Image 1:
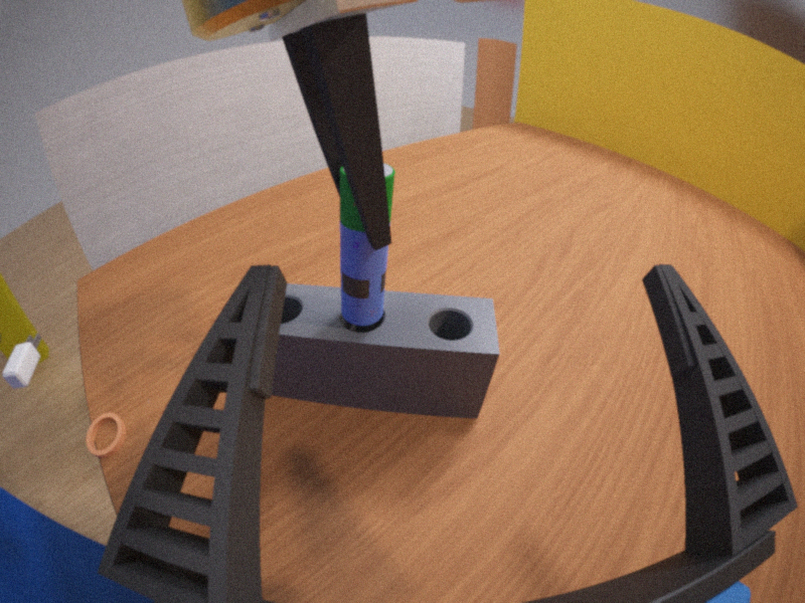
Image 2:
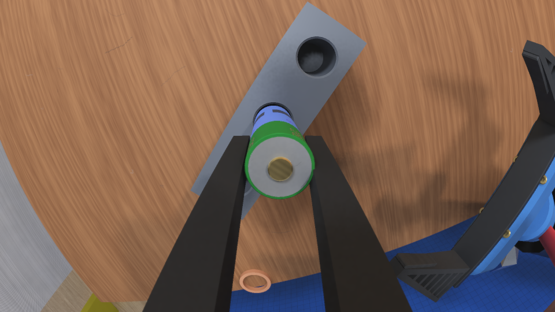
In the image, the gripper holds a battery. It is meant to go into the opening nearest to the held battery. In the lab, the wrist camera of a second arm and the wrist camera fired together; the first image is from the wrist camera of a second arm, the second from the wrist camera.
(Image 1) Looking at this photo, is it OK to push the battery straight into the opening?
Not yet. Tilt the battery's tail end 5 degrees to the left and 2 degrees further from the camera, pivoting on its tip. Then push it straight in.
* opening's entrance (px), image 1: (362, 316)
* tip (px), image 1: (362, 311)
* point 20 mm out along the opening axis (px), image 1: (359, 280)
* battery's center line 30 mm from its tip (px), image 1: (363, 254)
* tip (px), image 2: (273, 124)
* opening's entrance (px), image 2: (273, 122)
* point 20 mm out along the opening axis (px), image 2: (271, 133)
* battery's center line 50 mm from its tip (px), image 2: (277, 152)
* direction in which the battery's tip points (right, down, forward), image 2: [-0.04, -0.29, 0.96]
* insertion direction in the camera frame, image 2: [0.02, -0.35, 0.93]
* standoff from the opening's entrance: 3.1 mm
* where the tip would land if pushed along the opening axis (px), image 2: (273, 122)
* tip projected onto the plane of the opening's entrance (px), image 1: (362, 316)
